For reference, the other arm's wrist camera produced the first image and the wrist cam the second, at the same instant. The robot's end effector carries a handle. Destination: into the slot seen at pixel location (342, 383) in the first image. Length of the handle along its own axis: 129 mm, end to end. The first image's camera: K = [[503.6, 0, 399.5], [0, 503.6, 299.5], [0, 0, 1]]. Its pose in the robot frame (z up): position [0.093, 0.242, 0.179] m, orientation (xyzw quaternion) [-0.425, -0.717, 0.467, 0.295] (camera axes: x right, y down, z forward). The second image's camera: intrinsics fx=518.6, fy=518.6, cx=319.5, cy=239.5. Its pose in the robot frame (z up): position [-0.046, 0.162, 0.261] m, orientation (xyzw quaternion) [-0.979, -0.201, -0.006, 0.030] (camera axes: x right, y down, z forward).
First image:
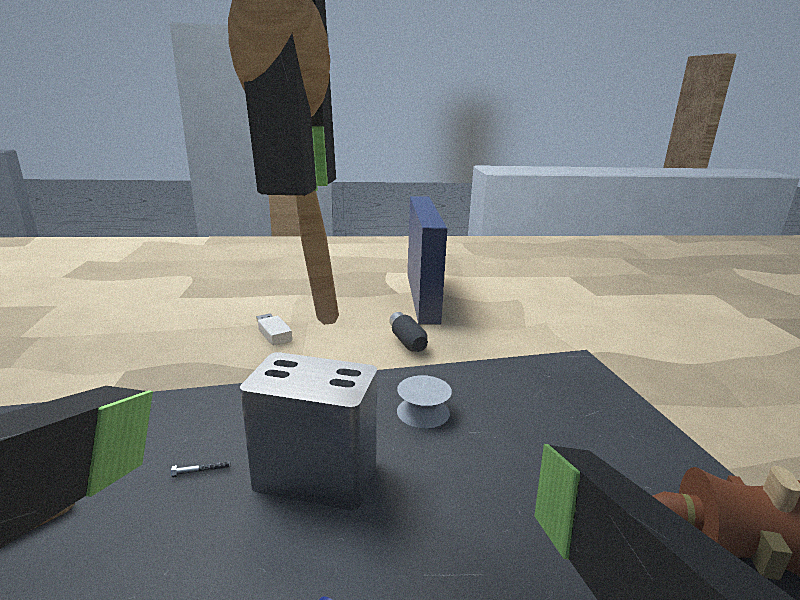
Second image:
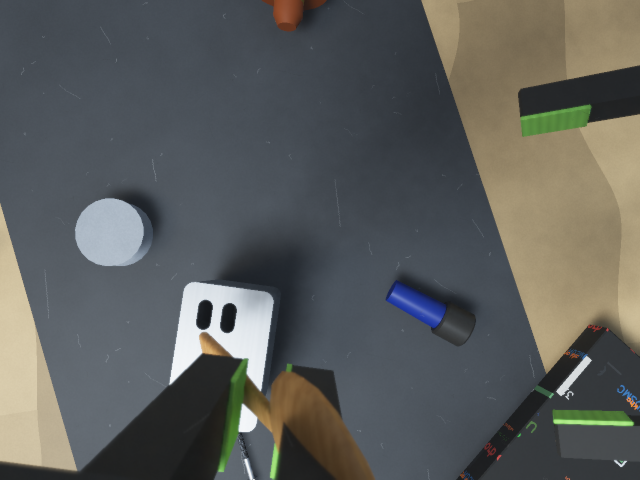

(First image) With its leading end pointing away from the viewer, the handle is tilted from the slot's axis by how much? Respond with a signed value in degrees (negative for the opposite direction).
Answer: 18.8
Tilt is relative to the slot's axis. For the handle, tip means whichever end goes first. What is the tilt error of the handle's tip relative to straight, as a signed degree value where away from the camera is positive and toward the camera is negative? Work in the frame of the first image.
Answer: +18.8°
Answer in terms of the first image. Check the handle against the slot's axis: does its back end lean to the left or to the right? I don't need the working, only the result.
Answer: left
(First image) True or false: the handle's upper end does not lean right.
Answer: true
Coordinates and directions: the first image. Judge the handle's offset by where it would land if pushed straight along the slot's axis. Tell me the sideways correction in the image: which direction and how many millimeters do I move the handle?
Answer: Right, 5 mm
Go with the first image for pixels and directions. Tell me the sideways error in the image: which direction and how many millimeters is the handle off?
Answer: Left, 5 mm
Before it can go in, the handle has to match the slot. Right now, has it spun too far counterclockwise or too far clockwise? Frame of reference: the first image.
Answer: counterclockwise
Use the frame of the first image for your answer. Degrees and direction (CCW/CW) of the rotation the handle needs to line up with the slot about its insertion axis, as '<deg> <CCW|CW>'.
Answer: 20.9 CW
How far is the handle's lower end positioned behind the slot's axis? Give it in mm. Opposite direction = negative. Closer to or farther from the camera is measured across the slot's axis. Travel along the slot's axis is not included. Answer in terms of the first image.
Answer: 5
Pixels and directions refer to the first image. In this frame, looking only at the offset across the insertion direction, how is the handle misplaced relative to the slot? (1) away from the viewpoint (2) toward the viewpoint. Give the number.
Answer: 1
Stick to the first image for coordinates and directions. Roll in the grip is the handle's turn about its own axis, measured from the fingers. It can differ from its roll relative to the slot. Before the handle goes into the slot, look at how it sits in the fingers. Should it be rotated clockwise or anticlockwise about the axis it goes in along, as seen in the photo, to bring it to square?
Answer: It should be rotated clockwise.
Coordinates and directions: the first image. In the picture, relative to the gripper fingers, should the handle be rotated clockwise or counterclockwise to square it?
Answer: It should be rotated clockwise.
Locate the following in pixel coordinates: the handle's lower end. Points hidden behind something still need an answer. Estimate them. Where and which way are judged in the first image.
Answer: (329, 322)
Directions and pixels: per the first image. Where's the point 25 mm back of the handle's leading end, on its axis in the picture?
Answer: (321, 278)
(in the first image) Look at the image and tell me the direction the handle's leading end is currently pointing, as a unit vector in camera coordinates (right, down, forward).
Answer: [0.03, 0.74, 0.67]
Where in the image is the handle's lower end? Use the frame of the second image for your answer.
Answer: (204, 343)
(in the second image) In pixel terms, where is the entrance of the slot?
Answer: (228, 318)
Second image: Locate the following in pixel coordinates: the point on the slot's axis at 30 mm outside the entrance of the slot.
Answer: (214, 326)
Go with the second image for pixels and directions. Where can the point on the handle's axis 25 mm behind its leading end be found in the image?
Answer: (217, 357)
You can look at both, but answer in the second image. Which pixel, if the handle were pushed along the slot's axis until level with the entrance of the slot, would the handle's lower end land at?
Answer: (218, 333)
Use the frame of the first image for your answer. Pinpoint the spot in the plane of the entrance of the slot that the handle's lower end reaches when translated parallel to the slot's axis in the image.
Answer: (330, 377)
